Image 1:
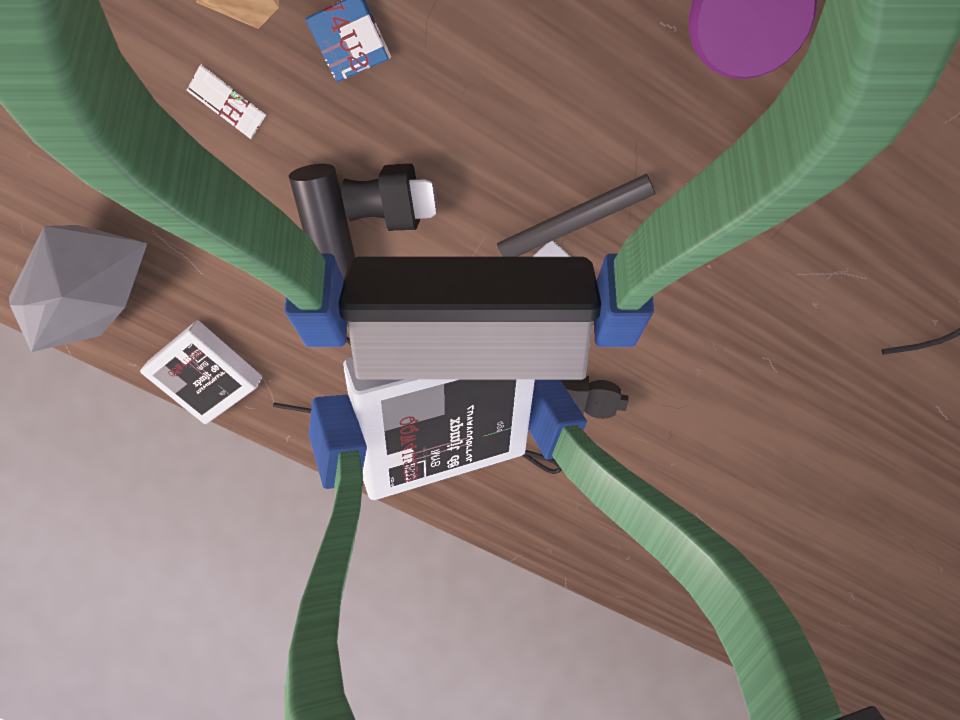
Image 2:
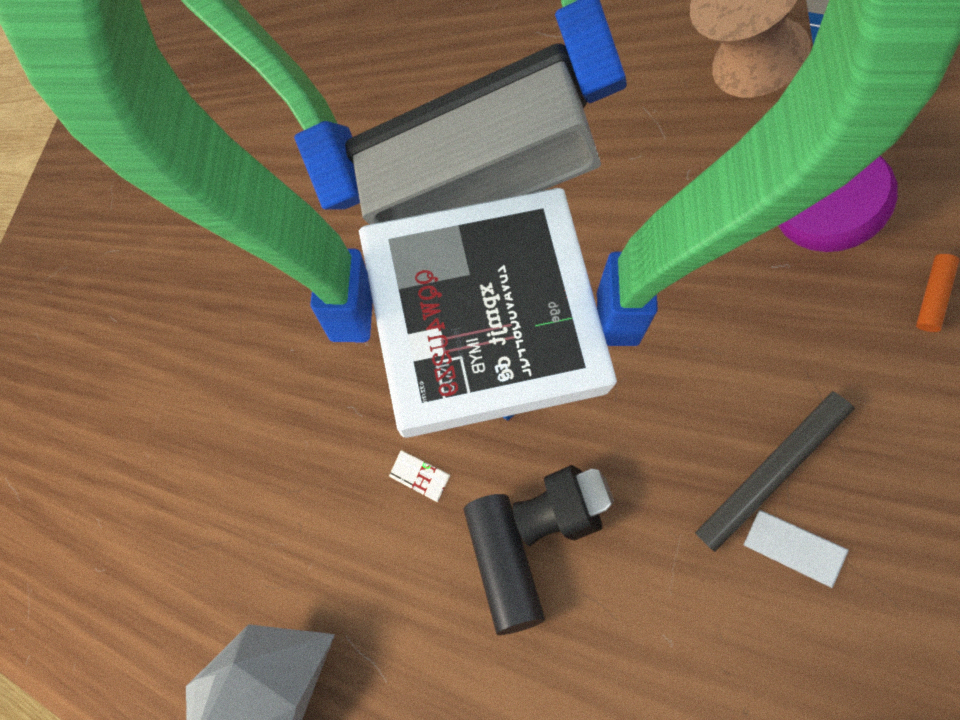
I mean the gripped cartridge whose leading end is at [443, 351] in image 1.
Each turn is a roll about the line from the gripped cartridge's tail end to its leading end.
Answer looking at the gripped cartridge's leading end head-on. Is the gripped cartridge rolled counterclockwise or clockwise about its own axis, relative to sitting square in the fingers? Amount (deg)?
Counterclockwise, 2 deg

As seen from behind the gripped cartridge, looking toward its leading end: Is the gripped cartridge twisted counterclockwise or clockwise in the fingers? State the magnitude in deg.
Clockwise, 2 deg
